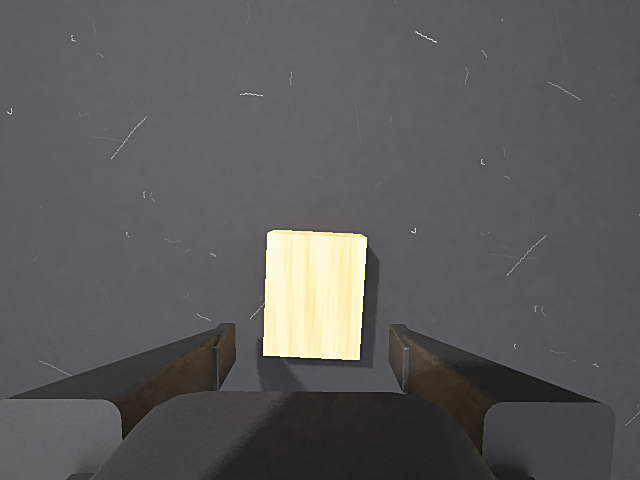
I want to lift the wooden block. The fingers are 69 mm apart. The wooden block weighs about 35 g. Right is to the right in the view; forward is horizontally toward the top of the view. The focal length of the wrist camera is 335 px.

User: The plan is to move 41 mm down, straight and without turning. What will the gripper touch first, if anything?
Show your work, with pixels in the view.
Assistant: Path of the gripper's tip: (312, 342) to (314, 314)
Height above the table: 27 mm to -14 mm
After 28 mm, a finger hits the table at (391, 308).
Answer: The table

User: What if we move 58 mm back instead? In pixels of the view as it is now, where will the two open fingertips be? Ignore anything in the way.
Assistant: (238, 462) and (386, 463)

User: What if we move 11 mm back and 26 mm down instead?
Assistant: (248, 342) and (378, 343)

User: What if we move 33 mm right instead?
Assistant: (308, 342) and (461, 343)

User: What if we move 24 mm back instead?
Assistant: (237, 392) and (387, 393)
